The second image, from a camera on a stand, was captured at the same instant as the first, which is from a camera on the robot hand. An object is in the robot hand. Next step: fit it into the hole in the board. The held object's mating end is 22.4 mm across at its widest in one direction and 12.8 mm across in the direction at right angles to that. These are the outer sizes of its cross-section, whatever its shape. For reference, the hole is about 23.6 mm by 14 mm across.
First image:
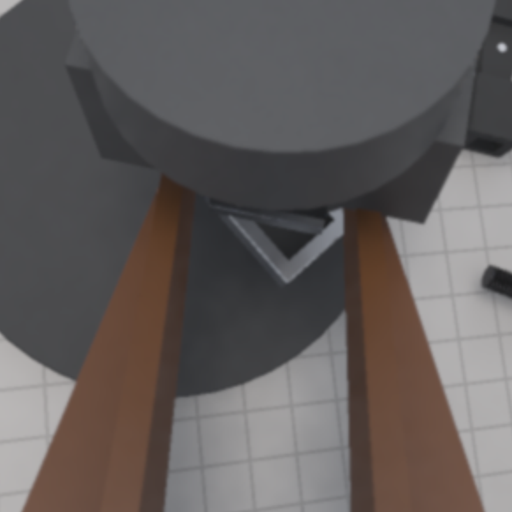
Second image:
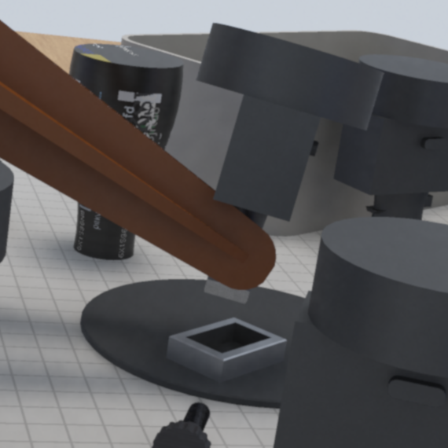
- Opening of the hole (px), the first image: (276, 199)
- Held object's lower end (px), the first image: (273, 196)
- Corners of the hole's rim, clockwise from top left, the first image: (216, 178), (264, 138), (335, 220), (288, 261)
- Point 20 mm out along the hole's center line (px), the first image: (294, 176)
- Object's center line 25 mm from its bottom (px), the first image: (275, 141)
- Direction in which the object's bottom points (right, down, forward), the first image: [-0.06, 0.37, 0.93]
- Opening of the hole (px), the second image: (229, 337)
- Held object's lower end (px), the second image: (225, 292)
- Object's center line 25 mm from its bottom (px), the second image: (249, 211)
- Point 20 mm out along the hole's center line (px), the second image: (239, 273)
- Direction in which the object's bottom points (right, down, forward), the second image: [-0.28, 0.96, 0.09]
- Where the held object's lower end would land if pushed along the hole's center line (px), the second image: (219, 333)
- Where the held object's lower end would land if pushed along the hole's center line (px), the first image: (262, 209)
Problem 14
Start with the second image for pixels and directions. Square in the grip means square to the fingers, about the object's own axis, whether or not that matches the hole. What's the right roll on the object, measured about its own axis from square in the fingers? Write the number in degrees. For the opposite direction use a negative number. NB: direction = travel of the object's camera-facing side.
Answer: -10
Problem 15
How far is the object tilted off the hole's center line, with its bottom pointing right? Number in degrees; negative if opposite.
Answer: -7
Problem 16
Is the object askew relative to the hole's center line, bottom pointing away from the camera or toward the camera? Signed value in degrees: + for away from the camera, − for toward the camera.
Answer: -11
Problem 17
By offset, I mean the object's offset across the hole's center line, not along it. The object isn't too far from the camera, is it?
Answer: Yes, it is.
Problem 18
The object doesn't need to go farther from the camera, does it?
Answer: No, it doesn't.
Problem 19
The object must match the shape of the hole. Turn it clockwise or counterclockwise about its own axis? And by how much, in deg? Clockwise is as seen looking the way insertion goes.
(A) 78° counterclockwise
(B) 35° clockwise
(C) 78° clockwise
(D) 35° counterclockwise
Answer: B
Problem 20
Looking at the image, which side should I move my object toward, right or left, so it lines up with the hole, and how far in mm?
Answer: Right, 3 mm
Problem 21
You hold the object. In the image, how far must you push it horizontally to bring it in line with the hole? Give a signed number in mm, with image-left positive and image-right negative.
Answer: -3 mm
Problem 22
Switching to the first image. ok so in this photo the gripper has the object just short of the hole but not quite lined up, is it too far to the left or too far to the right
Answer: too far to the left
